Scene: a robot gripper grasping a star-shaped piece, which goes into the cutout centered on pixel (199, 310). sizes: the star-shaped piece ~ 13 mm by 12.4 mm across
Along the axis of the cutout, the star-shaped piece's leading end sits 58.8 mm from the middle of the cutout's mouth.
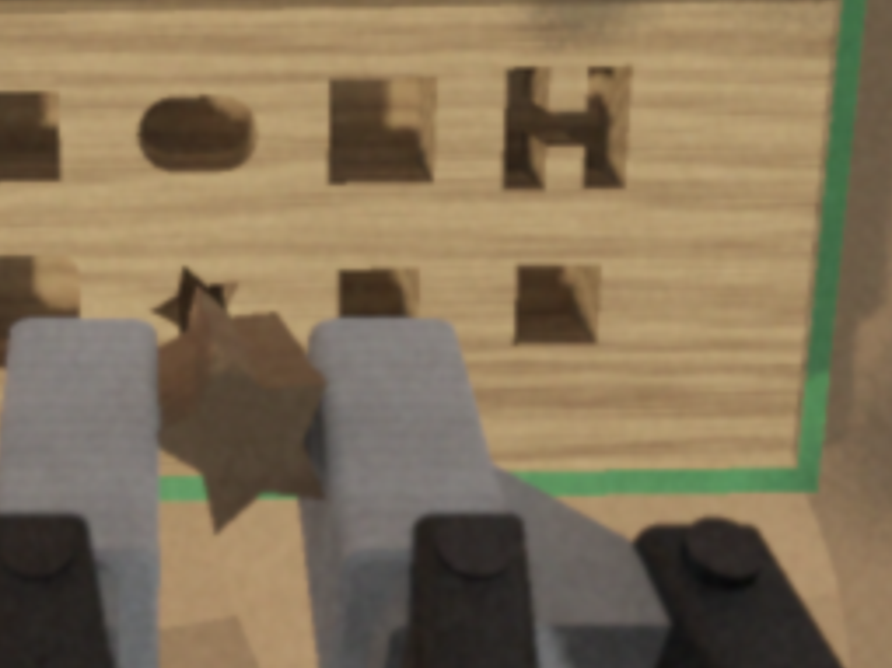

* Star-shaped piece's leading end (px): (219, 352)
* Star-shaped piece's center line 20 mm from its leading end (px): (230, 390)
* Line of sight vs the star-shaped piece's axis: 9°
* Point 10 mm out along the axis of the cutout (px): (202, 333)
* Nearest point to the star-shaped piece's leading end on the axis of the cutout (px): (221, 496)
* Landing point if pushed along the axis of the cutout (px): (196, 207)
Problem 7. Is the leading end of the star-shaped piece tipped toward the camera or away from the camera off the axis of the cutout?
Away
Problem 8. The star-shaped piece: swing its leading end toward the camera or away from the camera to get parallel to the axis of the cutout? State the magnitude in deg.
11° toward
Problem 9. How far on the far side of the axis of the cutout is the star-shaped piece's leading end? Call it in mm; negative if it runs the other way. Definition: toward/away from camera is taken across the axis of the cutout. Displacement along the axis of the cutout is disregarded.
-14.8
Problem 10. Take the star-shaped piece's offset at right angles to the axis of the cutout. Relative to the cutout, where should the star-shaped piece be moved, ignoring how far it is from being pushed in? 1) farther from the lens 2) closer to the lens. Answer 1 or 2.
1
